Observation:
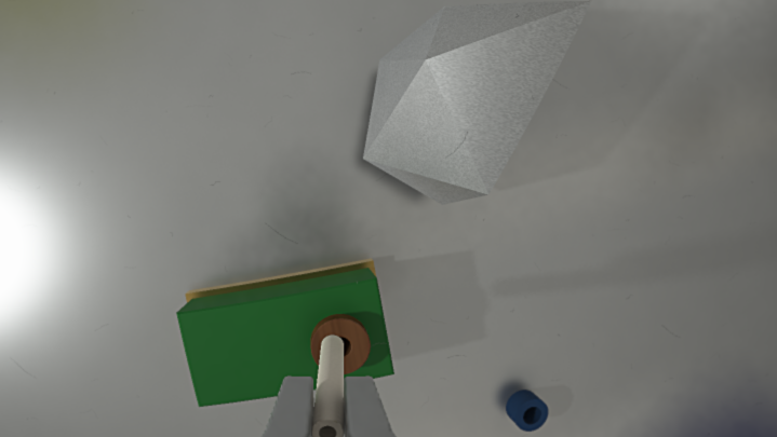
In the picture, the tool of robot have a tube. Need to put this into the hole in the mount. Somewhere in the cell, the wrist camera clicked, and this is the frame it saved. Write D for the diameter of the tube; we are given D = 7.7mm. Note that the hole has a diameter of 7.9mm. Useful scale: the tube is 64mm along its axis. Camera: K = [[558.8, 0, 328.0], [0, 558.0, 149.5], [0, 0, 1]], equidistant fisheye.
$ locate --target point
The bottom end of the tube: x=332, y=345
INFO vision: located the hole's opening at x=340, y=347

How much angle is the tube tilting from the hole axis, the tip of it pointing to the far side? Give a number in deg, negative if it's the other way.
-3
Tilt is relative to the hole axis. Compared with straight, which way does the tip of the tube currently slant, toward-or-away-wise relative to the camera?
Toward the camera
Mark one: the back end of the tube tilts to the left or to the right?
left
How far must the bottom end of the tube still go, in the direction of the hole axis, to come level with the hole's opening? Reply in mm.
15.2 mm
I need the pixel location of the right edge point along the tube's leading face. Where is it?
x=343, y=343
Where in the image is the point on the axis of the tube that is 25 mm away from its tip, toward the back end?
x=331, y=372
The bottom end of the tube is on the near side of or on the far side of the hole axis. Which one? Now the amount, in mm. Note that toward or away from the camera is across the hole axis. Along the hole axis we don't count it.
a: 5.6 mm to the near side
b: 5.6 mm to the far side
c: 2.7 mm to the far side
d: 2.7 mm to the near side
a
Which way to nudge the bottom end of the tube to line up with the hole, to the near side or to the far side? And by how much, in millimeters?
5.6 mm to the far side
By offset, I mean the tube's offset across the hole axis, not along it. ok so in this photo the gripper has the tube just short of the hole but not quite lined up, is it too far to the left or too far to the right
too far to the left
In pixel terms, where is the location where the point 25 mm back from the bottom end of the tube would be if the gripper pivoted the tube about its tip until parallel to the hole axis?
x=336, y=367
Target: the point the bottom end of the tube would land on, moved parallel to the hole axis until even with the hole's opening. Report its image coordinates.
x=330, y=334
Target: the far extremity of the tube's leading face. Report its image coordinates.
x=334, y=355
